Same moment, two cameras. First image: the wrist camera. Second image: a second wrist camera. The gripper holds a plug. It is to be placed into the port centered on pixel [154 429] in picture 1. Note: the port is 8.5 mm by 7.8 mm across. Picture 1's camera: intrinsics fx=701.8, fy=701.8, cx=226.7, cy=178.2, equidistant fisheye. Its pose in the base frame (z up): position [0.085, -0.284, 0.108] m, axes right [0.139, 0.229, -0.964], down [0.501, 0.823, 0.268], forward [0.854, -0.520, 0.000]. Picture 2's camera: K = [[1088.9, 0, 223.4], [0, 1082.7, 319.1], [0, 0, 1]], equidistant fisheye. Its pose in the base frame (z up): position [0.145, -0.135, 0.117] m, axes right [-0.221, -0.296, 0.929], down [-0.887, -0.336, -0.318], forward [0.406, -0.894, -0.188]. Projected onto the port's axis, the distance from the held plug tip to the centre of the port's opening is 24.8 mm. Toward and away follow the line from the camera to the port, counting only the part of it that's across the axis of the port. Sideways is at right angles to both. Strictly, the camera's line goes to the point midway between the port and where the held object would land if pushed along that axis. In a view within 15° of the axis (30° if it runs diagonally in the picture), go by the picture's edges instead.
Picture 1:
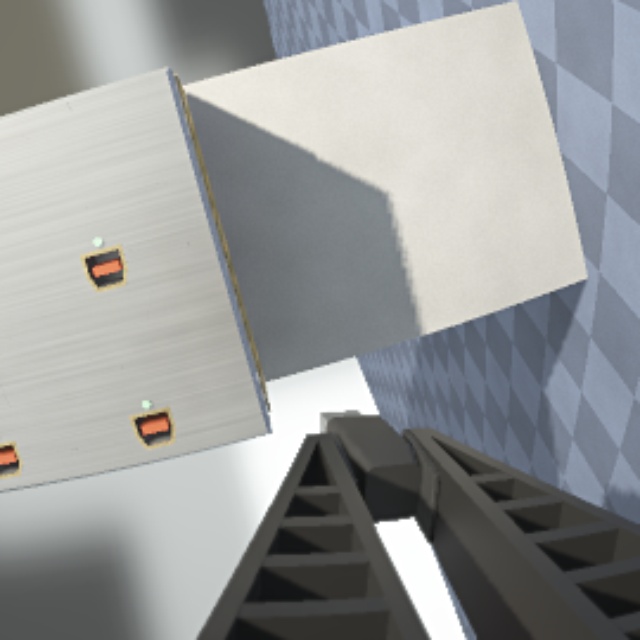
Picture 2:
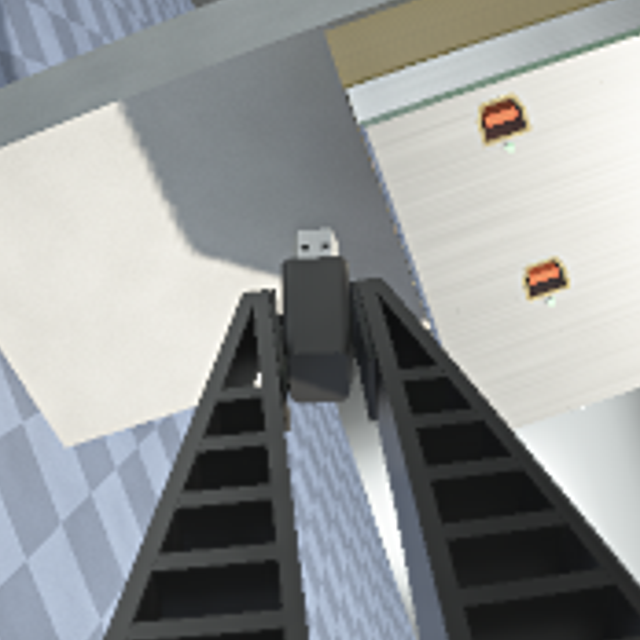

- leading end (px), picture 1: (338,427)
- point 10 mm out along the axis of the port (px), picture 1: (150,444)
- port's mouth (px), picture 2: (502,118)
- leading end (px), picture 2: (315,246)
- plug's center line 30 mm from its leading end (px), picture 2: (318,353)
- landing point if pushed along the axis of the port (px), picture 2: (301,180)
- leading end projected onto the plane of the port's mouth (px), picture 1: (322,392)
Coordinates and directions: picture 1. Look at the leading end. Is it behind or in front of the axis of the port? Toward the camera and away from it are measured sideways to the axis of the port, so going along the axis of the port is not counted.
in front
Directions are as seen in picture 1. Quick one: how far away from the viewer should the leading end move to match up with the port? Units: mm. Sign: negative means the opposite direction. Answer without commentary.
+7.5
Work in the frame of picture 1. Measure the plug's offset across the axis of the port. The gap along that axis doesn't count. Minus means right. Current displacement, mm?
-40.8 mm
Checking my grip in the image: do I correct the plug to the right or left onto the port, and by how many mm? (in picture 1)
Left, 40.8 mm
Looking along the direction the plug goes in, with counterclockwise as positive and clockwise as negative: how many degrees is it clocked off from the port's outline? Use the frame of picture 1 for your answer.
-16°
